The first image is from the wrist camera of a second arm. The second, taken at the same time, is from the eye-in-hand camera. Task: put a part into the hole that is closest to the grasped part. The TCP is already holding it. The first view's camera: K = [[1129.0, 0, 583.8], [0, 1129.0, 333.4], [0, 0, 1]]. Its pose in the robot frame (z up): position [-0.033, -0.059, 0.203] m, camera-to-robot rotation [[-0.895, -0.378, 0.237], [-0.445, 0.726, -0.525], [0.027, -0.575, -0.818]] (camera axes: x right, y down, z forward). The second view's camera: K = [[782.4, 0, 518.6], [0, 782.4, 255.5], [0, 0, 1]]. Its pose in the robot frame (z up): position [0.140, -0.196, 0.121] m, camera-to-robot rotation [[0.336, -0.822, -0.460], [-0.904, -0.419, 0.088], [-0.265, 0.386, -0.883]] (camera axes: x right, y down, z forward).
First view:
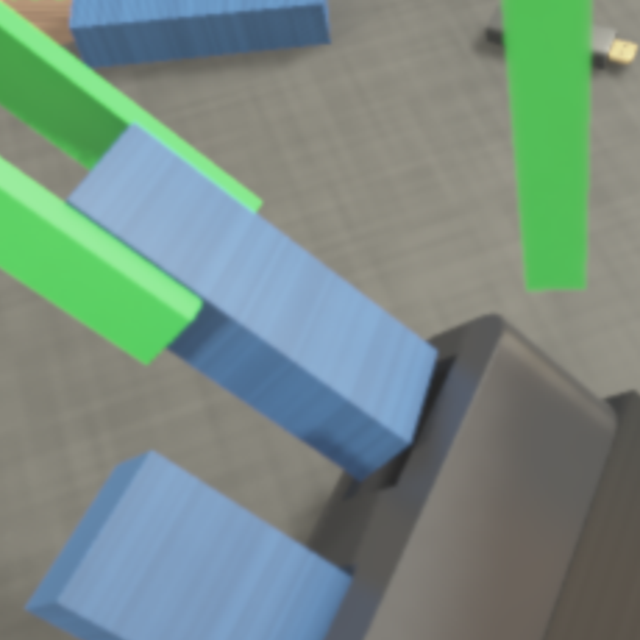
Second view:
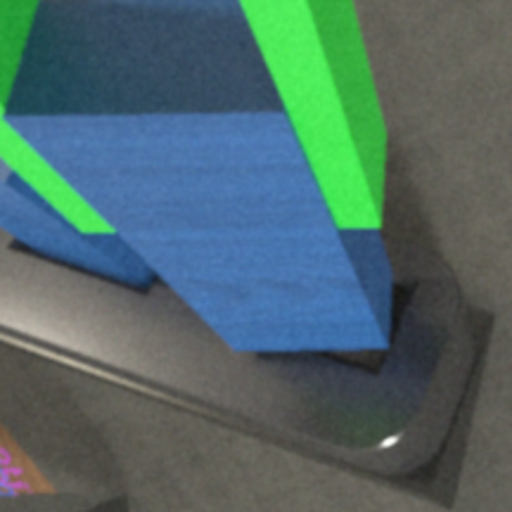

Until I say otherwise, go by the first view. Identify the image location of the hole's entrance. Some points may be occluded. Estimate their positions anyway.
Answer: (400, 426)

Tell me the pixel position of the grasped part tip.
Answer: (400, 414)

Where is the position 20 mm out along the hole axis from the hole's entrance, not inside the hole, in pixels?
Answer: (325, 371)

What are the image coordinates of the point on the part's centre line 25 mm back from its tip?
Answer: (301, 343)

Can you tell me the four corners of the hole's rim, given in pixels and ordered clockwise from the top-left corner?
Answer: (406, 378), (451, 360), (394, 480), (349, 492)

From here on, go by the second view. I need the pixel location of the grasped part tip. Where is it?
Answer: (316, 310)

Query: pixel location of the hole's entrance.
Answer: (321, 301)

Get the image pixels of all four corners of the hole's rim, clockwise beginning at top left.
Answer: (272, 241), (408, 285), (374, 366), (234, 317)

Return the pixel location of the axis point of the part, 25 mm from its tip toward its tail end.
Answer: (281, 254)

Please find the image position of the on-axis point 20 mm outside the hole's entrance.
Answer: (290, 263)

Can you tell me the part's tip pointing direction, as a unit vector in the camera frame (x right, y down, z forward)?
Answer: [-0.01, 0.43, 0.90]

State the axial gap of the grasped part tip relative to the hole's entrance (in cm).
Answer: 0.24

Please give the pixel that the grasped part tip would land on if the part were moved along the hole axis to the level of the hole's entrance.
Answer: (319, 314)

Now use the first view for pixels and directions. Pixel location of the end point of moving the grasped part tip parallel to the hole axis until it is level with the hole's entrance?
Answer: (409, 421)

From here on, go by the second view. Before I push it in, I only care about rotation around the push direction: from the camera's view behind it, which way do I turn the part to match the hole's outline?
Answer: Clockwise

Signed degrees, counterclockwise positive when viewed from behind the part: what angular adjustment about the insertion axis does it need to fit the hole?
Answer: -20.6

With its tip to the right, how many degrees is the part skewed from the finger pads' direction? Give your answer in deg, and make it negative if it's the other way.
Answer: 0.0

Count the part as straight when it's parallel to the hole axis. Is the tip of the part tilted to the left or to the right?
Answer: The tip is tilted to the left.

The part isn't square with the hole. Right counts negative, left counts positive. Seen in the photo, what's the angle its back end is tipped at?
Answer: -2.5°

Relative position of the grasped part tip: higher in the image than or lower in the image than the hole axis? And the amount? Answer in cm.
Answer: 0.27 cm lower

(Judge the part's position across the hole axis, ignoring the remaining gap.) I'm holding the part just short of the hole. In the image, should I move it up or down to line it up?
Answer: up

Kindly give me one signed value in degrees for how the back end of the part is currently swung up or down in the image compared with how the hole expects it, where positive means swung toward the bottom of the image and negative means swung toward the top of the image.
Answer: -3.2°

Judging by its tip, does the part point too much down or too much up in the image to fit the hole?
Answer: down

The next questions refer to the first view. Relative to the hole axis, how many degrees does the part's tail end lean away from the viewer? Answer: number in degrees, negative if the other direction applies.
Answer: 4.0

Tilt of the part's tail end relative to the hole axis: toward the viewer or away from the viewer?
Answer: Away
